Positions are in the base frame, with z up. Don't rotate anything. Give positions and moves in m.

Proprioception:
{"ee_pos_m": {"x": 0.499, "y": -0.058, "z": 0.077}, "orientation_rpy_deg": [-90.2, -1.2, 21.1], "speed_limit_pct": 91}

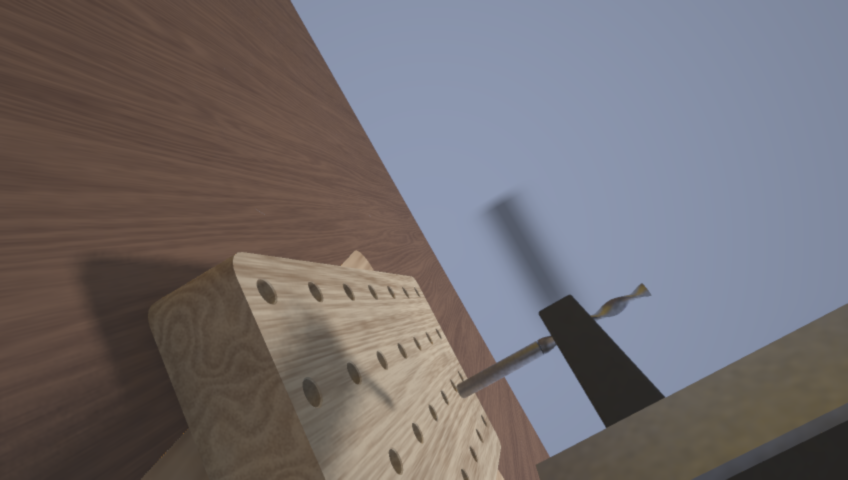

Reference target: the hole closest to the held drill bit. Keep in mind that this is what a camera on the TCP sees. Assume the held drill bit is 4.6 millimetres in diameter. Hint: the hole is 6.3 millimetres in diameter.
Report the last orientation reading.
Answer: [-90.2, -1.2, 21.1]
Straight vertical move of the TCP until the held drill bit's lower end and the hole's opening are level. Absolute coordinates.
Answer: {"x": 0.499, "y": -0.058, "z": 0.059}
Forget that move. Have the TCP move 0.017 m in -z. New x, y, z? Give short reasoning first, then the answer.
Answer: Now at {"x": 0.499, "y": -0.058, "z": 0.077}
Move by {"x": 0.000, "y": 0.000, "z": -0.017}
x: 0.499 + 0.000 = 0.499
y: -0.058 + 0.000 = -0.058
z: 0.077 - 0.017 = 0.060
Final answer: {"x": 0.499, "y": -0.058, "z": 0.060}
